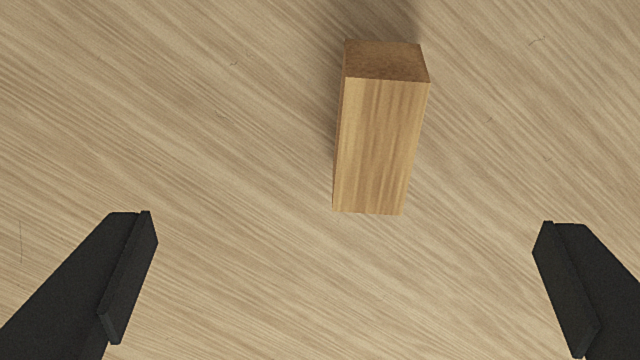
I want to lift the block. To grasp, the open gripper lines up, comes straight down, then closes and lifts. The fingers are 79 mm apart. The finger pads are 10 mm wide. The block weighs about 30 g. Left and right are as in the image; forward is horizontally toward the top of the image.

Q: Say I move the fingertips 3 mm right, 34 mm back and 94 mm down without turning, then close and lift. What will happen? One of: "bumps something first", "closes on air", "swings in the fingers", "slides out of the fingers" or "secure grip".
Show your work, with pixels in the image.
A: Open fingertips: [247, 120] and [450, 124]
Their height above the table: 12 mm
Way in: clear.
The fingers overlap it by 18 mm from their tips.
Width at the pads: 27 mm
Once gripped, the pads press on it head-on.
Weight: about 30 g
Center of mass: [374, 130], 1 mm horizontally from the middle of where it's gripped
The pads can hold that.
Answer: secure grip

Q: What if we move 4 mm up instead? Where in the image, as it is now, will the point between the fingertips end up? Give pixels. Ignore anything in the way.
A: [344, 243]

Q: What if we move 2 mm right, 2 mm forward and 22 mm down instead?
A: [353, 157]
